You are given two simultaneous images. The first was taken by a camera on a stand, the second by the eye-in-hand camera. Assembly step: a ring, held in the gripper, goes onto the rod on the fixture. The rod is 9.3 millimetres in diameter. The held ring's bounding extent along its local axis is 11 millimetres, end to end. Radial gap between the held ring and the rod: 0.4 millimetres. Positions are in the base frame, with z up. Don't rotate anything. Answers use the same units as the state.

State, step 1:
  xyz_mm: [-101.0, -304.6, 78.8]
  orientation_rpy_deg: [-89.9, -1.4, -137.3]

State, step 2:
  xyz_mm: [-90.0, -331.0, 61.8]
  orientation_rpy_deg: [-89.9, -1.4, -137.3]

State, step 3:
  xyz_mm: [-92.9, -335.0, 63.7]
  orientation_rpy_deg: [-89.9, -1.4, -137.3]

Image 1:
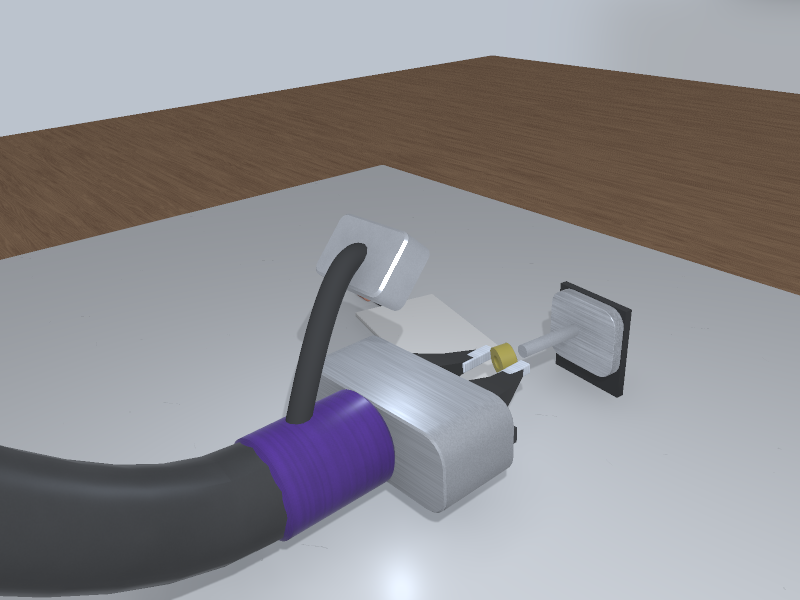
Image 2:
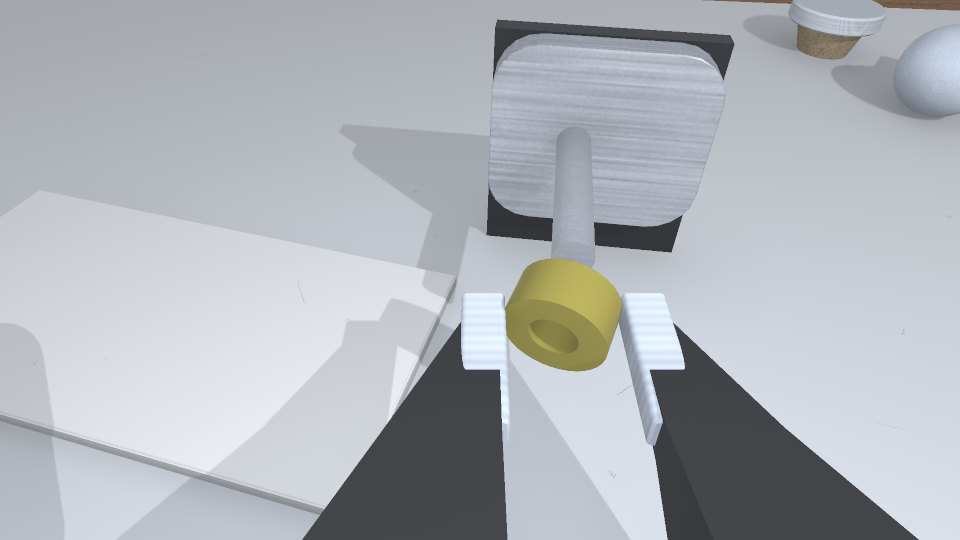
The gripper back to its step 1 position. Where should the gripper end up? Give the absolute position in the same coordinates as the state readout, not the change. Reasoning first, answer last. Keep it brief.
Now at [-92.9, -335.0, 63.7]
Move by [-8.1, 30.4, 15.1]
x: -92.9 - 8.1 = -101.0
y: -335.0 + 30.4 = -304.6
z: 63.7 + 15.1 = 78.8
=> [-101.0, -304.6, 78.8]

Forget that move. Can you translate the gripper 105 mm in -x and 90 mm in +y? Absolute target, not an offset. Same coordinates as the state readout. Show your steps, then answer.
Now at [-92.9, -335.0, 63.7]
Move by [-105.0, 90.0, 0.0]
x: -92.9 - 105.0 = -197.9
y: -335.0 + 90.0 = -245.0
z: 63.7 + 0.0 = 63.7
=> [-197.9, -245.0, 63.7]
